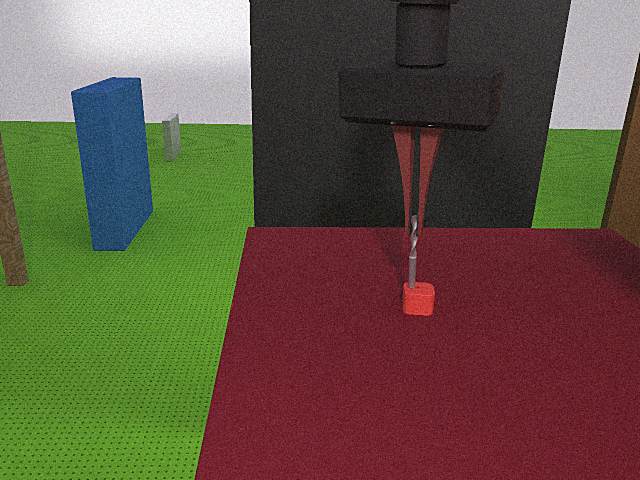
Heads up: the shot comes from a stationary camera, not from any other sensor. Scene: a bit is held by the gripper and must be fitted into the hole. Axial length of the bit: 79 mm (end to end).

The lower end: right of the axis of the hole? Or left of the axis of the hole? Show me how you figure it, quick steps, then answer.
Lower end at (411, 287), hole at (414, 286)
Gap along the axis ≈ 0.3 mm
Pushed straight in, it lands at (411, 287)
Its miss has a component of 3.2 px left
Scale that way ≈ 0.99 px/mm
Offset = 3.2 / 0.99 = 3.2 mm
Answer: left

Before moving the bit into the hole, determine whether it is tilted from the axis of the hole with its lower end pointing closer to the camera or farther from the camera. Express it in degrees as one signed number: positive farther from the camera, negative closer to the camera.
2

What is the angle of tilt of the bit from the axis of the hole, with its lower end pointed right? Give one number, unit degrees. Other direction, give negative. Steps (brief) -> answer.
Lower end at (411, 287)
50 mm back along its center line: (413, 243)
If it were straight, that would be at (415, 242)
The difference has a component of 2.3 px left
At about 1.03 px/mm, that's 2.3 / 1.03 = 2.2 mm
Its rear end leans asin(2.2 / 50) = 3° that way, so its lower end points right
Answer: 3

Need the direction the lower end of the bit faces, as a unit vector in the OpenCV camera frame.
[0.03, 0.91, 0.40]

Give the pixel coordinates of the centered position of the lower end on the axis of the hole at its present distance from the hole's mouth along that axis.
(414, 286)
